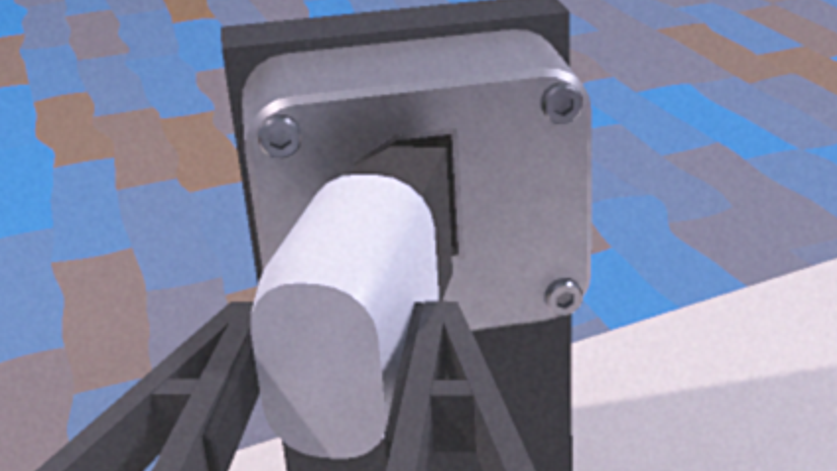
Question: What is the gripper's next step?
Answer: Tilt the held object's tail end 20° right and 6° away from the camera, pivoting on its leading end. Move the held object 1 mm right and 2 mm away from the camera. Then slide it straight in.
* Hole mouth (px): (410, 201)
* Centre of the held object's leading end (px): (404, 210)
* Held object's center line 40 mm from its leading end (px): (332, 347)
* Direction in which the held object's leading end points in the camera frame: [0.17, -0.45, 0.88]
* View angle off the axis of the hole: 27°
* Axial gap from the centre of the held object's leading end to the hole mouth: 6 mm
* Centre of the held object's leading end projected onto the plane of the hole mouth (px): (399, 193)
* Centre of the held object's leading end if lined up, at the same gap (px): (416, 218)
